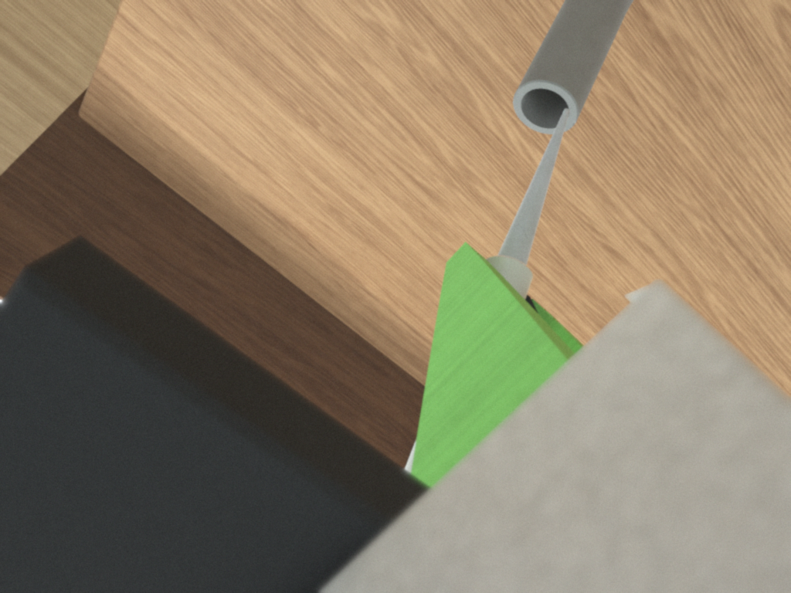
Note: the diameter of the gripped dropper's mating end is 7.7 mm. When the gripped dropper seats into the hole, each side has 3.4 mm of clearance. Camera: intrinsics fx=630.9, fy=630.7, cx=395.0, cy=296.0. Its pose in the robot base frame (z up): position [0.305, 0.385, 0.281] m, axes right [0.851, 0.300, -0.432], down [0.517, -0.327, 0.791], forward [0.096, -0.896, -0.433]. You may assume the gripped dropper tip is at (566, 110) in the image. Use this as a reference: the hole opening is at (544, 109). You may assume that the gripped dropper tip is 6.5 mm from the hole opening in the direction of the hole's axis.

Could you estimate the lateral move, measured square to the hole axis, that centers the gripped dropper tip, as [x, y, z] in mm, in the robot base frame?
[-3.7, -10.0, 0.0]

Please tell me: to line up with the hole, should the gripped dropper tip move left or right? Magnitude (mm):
5.8 mm left

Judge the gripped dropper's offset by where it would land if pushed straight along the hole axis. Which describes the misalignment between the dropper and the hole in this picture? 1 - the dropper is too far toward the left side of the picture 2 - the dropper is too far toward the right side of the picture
2

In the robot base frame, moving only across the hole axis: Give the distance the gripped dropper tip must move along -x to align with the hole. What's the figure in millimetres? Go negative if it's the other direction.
3.7

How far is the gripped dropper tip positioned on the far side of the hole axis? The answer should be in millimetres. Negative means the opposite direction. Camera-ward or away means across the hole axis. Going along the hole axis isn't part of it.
-9.0

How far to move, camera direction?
9.0 mm away from the camera.

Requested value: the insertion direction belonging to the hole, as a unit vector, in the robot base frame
[0.00, 0.00, -1.00]

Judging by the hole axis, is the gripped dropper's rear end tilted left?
no

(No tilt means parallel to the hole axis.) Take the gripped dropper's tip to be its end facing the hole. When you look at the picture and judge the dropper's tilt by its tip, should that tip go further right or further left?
The tip should go further right.

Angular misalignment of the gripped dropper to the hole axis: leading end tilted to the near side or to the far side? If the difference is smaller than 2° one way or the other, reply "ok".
near side

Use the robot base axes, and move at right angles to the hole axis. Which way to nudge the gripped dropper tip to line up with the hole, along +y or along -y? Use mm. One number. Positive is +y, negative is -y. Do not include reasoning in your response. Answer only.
-10.0

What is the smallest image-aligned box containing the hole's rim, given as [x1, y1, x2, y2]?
[521, 88, 569, 128]

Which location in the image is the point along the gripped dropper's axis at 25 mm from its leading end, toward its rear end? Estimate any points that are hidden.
(540, 183)

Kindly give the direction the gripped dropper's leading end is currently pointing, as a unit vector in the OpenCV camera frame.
[0.37, -0.86, 0.35]

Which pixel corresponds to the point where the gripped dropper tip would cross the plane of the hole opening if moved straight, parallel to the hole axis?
(574, 95)

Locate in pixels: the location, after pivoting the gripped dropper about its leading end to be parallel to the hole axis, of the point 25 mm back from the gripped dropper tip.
(536, 175)

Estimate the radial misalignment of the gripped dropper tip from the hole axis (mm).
10.7
